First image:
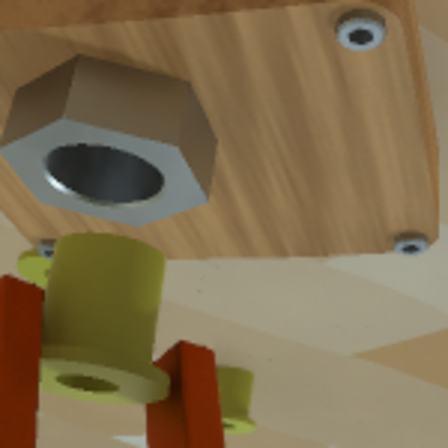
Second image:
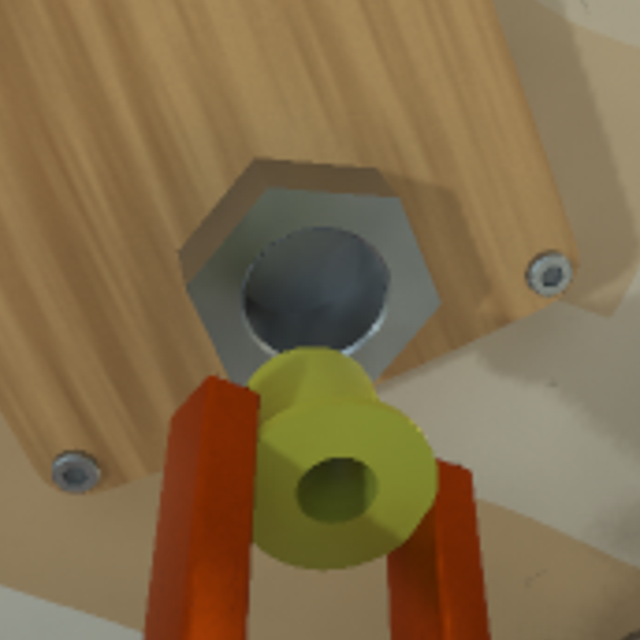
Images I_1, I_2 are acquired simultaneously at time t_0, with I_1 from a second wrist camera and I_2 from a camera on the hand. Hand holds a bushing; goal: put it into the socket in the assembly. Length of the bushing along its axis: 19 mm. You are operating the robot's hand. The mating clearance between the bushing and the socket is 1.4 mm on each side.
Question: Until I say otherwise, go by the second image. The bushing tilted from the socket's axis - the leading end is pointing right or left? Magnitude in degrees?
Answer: 1° right
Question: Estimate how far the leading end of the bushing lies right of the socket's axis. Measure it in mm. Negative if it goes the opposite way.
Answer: -6.1
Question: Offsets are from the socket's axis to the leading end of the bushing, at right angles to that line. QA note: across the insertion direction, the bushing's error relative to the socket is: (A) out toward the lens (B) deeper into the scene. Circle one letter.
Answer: B
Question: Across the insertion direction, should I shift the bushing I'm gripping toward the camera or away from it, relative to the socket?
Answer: I should shift it toward the camera.
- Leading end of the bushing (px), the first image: [110, 255]
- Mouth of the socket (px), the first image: [103, 177]
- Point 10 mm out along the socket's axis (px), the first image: [90, 233]
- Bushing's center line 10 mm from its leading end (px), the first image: [98, 320]
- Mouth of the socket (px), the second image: [316, 297]
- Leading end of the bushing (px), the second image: [308, 405]
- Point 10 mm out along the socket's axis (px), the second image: [332, 331]
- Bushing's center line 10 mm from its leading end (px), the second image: [322, 447]
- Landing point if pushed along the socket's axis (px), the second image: [285, 345]
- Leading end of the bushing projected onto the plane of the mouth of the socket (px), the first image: [130, 161]
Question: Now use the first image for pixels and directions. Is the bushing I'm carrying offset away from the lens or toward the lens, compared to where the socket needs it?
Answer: It's offset toward the lens.
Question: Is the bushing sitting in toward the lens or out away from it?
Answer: in
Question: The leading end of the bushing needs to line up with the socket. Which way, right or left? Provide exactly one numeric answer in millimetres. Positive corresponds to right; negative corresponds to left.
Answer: -3.5
